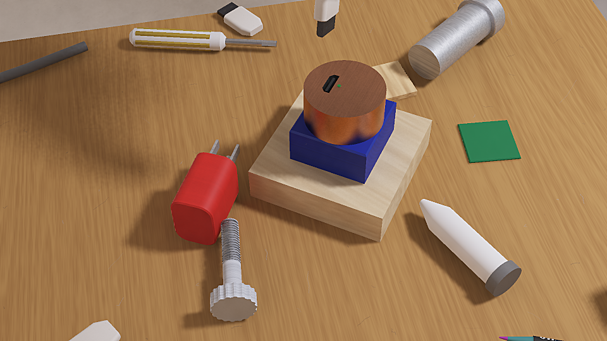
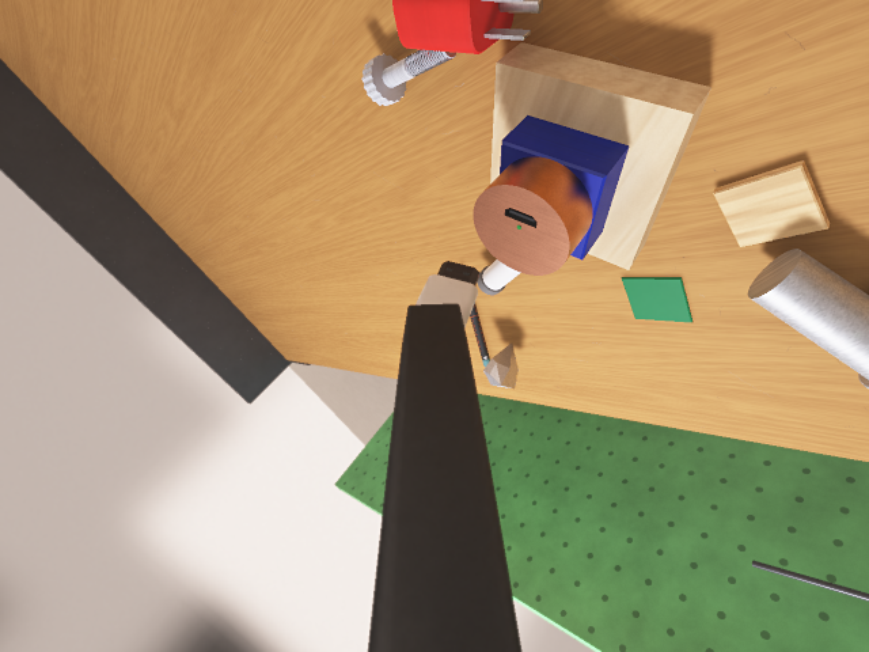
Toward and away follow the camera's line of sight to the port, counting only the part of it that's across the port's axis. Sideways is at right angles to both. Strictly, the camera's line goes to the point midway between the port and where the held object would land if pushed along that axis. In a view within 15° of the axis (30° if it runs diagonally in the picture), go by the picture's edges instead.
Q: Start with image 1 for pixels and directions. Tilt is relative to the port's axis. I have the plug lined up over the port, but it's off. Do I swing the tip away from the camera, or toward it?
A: Away from the camera.

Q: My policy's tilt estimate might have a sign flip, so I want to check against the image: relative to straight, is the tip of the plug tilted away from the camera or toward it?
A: The tip is tilted toward the camera.

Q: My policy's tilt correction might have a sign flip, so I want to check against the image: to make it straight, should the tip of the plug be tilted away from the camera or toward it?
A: The tip should be tilted away from the camera.

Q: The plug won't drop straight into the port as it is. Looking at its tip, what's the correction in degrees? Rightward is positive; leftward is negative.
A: +4.2°

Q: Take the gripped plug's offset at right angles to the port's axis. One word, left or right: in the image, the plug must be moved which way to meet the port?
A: right

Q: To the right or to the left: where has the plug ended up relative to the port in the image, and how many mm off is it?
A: To the left, 3.4 mm

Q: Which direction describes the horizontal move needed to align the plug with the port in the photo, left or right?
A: Right

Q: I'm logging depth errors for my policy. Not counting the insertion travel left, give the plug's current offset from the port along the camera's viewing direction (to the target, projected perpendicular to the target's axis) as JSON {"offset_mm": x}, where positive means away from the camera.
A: {"offset_mm": -2.5}
